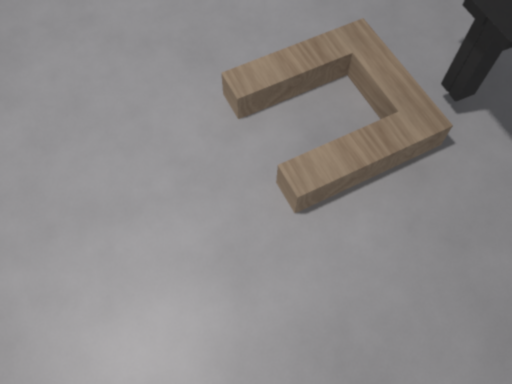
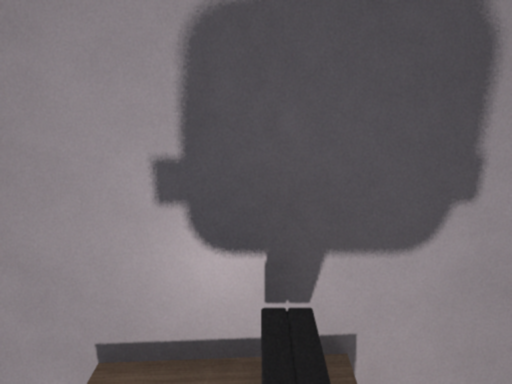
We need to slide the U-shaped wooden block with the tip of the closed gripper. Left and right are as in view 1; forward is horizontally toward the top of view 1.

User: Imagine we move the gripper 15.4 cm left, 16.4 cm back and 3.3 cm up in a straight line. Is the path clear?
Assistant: No.
